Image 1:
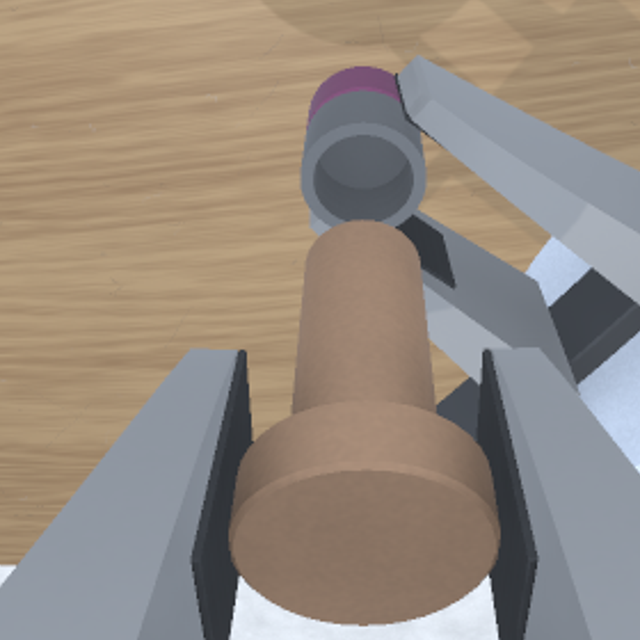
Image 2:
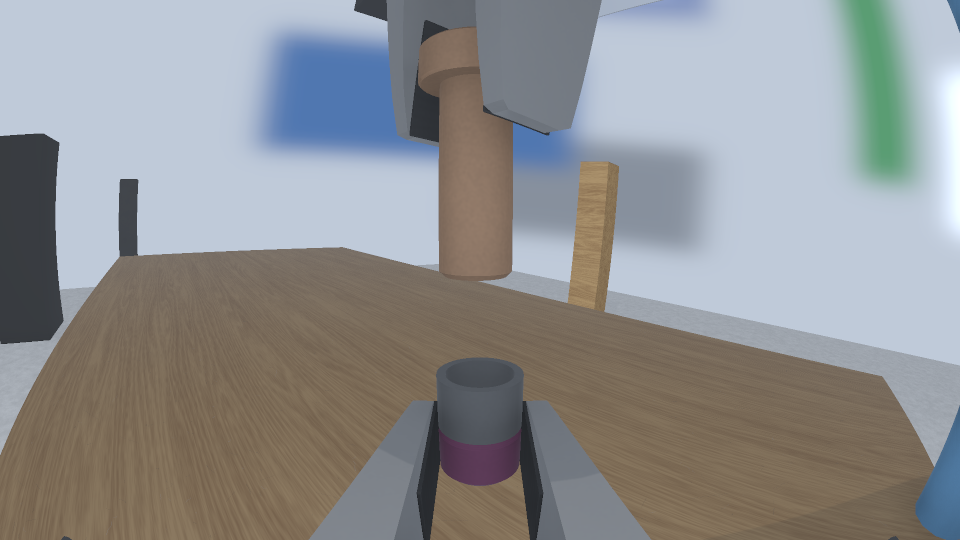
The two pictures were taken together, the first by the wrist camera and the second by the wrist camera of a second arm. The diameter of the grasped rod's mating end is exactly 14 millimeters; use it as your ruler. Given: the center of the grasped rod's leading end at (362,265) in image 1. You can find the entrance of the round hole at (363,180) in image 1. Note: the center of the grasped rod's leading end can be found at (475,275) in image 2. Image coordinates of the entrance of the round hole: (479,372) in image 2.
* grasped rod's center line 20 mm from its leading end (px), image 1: (363,369)
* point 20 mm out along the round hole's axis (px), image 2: (479,276)
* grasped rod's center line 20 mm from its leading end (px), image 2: (475,170)
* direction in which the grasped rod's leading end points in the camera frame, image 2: [0.00, 0.99, 0.15]
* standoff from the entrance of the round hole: 20.4 mm
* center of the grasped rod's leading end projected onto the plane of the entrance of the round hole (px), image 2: (475,374)
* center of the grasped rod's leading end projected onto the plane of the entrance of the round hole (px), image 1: (362,186)
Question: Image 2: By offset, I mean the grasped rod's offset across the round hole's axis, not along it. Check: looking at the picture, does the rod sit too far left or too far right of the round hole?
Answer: Too far left
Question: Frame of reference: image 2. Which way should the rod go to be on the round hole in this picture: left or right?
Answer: right
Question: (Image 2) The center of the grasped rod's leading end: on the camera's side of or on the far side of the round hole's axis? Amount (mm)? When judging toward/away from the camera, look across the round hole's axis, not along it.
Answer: 0.6 mm to the camera's side
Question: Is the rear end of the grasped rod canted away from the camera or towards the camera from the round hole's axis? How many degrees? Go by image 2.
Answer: 0.2 degrees towards
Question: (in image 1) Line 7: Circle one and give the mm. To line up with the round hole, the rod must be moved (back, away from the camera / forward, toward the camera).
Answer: Forward, toward the camera, 1.0 mm
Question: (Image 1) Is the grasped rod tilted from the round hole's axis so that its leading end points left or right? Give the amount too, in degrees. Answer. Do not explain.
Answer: 0.3 degrees left
